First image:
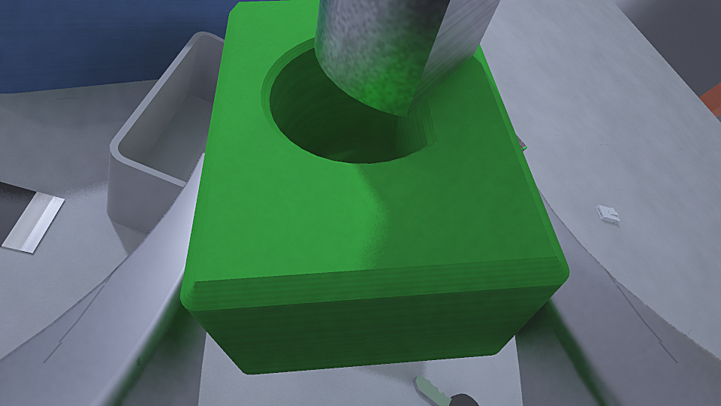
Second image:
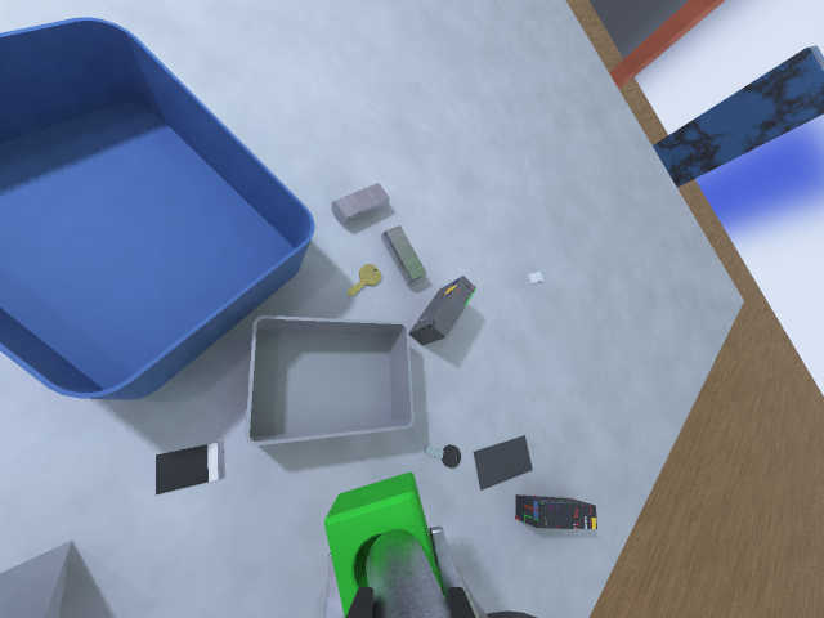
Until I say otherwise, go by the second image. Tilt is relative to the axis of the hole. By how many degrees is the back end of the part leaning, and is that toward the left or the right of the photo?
10°, toward the right.

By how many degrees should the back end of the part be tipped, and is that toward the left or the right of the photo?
10°, toward the left.

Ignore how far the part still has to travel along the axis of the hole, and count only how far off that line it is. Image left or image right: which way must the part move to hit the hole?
Image left

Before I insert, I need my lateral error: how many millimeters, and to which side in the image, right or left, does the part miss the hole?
4.5 mm, right

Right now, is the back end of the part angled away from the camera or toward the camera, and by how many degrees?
Toward the camera, 4 degrees

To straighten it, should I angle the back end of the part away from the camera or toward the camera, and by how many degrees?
Away from the camera, 4 degrees

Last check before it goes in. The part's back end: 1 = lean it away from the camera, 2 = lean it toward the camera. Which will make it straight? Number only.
1

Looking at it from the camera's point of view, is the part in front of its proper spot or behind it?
front

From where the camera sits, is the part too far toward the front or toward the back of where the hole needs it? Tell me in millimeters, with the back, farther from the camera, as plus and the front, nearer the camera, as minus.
-4.8 mm

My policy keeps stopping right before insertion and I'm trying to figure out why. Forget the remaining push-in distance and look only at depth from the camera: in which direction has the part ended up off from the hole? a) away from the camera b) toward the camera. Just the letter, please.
b

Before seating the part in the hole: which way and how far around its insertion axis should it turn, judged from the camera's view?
counterclockwise 41°

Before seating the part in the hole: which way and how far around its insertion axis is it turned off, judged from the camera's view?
clockwise 41°
